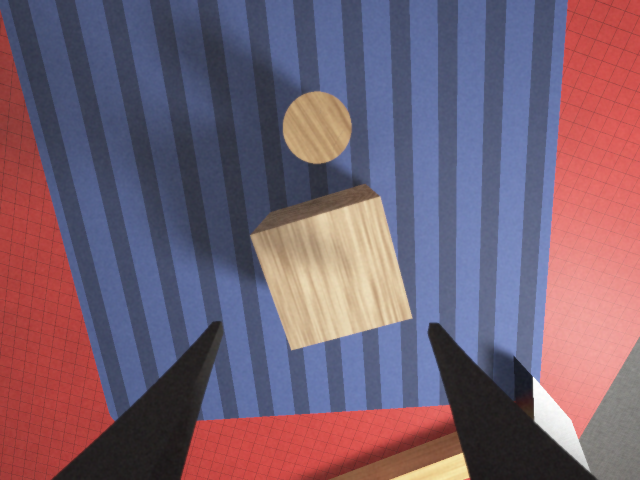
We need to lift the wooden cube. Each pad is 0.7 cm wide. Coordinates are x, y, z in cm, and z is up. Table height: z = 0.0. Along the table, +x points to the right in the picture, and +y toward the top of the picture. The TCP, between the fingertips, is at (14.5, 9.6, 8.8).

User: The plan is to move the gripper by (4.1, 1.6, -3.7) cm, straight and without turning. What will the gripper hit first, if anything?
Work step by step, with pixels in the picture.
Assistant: Path of the gripper's tip: (325, 326) to (409, 261)
Height above the table: 8.8 cm to 5.1 cm
After 4.2 cm, a finger hits the wooden cube at (294, 281).
Answer: The wooden cube
